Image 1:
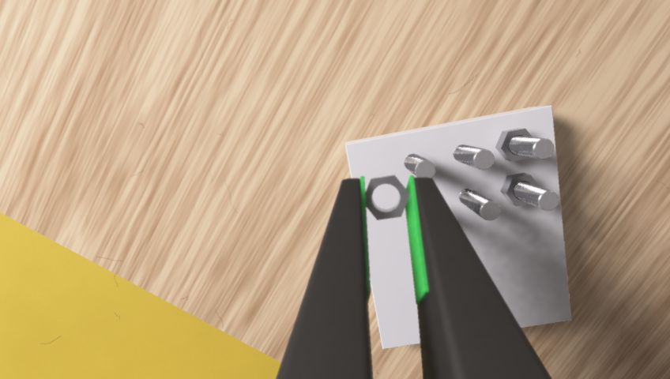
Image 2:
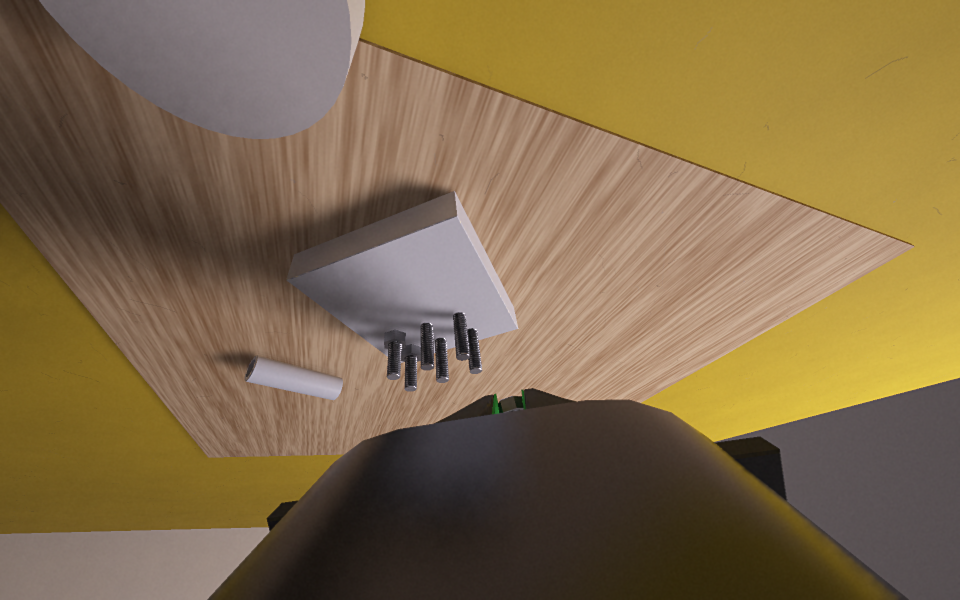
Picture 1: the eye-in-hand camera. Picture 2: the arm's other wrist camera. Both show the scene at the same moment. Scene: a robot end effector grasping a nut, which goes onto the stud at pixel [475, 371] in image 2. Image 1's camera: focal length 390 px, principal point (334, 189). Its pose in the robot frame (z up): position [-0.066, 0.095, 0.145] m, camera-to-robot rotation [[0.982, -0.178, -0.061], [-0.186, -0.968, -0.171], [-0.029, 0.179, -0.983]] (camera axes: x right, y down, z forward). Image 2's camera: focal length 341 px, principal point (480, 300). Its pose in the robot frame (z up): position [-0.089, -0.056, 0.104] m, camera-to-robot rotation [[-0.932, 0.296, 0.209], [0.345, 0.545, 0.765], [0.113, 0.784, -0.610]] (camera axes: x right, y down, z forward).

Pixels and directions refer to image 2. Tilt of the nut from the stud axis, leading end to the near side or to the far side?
Near side
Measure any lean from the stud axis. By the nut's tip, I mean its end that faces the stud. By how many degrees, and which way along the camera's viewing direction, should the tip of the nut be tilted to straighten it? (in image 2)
5° away from the camera
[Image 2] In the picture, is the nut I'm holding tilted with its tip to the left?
Yes
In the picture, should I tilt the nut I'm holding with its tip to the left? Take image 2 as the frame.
No
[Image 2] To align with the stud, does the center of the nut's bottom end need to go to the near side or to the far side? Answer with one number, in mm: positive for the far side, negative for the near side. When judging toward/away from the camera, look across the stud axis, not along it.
5.0
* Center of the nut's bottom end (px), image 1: (386, 195)
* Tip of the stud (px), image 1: (425, 170)
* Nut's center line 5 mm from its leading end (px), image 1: (385, 197)
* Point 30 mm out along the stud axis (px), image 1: (454, 189)
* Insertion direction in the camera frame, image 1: [0.03, -0.18, 0.98]
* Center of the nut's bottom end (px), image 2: (509, 400)
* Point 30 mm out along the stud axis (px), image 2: (484, 440)
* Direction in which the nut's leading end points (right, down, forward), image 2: [-0.23, -0.82, 0.53]
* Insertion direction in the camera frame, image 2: [-0.11, -0.78, 0.61]
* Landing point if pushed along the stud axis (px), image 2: (502, 362)
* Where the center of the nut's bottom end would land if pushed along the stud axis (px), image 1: (380, 184)
